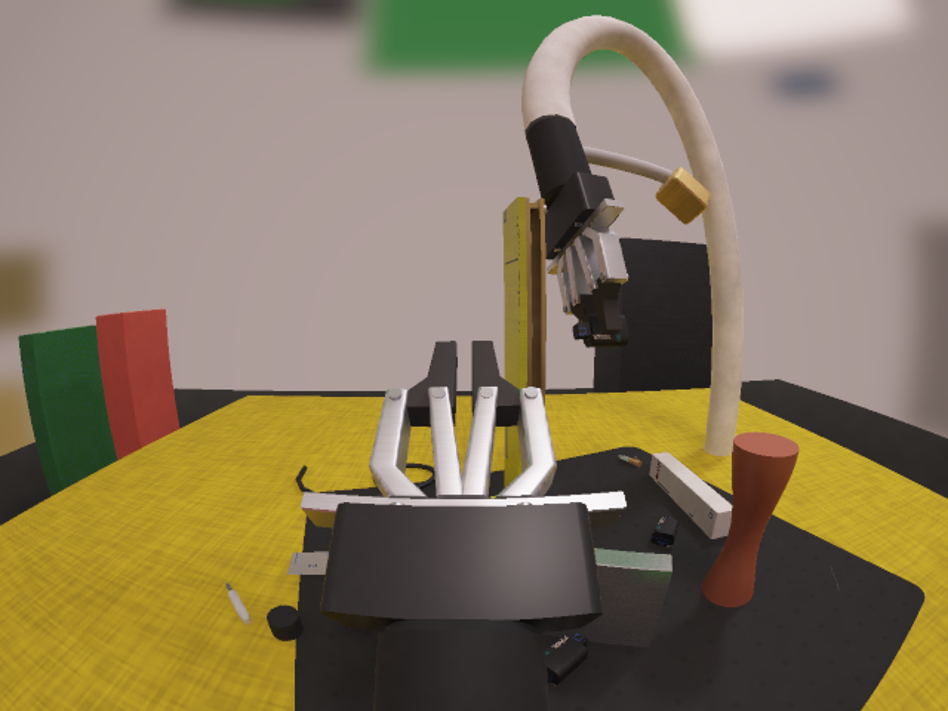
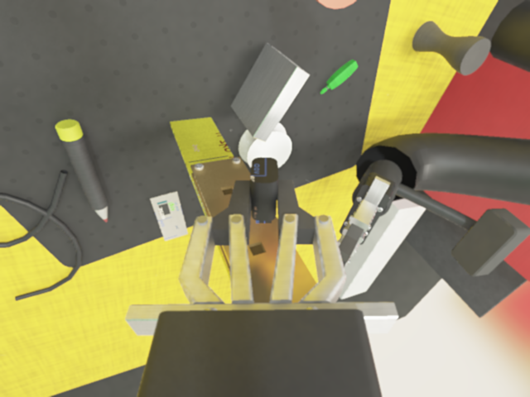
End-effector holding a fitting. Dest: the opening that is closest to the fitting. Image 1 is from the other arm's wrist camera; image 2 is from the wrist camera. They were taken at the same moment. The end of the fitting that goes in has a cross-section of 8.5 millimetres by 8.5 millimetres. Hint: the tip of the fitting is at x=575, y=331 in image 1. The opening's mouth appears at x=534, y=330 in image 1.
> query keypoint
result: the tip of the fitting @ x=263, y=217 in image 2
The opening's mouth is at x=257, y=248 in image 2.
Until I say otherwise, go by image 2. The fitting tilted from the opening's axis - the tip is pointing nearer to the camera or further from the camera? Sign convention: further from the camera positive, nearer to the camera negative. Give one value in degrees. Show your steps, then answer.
Tip at x=263, y=217
30 mm back along its center line: x=264, y=177
If it were straight, that would be at x=269, y=176
The difference has a component of 0.9 px nearer to the camera
At about 1.24 px/mm, that's 0.9 / 1.24 = 0.7 mm
Its rear end leans asin(0.7 / 30) = 1° that way, so its tip points further from the camera
Final answer: 1
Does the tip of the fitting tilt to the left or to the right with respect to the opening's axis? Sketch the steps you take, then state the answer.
Tip at x=263, y=217
30 mm back along its center line: x=264, y=177
If it were straight, that would be at x=269, y=176
The difference has a component of 4.8 px to the left
At about 2.0 px/mm, that's 4.8 / 2.0 = 2.4 mm
Its rear end leans asin(2.4 / 30) = 5° that way, so its tip points to the right
Final answer: Right
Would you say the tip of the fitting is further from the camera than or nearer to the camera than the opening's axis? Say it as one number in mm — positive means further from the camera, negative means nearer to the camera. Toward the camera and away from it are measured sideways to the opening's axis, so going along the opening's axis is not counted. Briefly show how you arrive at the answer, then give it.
Image 2: tip at x=263, y=217, opening at x=257, y=248
Image 1: tip at x=575, y=331, opening at x=534, y=330
Let g be the gap along the axis, d the offset away from image 2's camera, and s the offset to the right in image 2
s ≈ 1.6 mm
In image 2 it looks 17.4 mm out along the axis: 0.62 g + 0.79 d - 0.01 s = 17.4
In image 1 it looks 25.6 mm out along the axis: 0.96 g + 0.11 d + 0.25 s = 25.6
Solving: g = 26.1 mm, d = 1.6 mm
Final answer: 1.6
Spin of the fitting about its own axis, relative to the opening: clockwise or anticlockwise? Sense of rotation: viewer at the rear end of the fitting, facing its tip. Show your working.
Across its tip, its midline runs from x=256, y=217 to x=271, y=217
Matched to the opening, that would run from x=257, y=219 to x=270, y=215
So it's rolled about 24° clockwise
Final answer: Clockwise
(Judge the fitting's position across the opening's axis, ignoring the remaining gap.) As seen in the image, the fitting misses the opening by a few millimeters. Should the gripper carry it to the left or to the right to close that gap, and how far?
To the left, 1.6 mm
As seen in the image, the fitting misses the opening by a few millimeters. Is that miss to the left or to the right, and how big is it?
To the right, 1.6 mm
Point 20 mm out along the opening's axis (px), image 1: x=565, y=329
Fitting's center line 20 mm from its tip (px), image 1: x=603, y=330
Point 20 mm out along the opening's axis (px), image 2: x=259, y=226
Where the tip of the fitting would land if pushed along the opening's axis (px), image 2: x=260, y=246
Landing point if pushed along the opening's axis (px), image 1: x=535, y=331
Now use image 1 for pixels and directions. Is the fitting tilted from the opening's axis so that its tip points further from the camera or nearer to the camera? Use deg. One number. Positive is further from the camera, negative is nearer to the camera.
-5
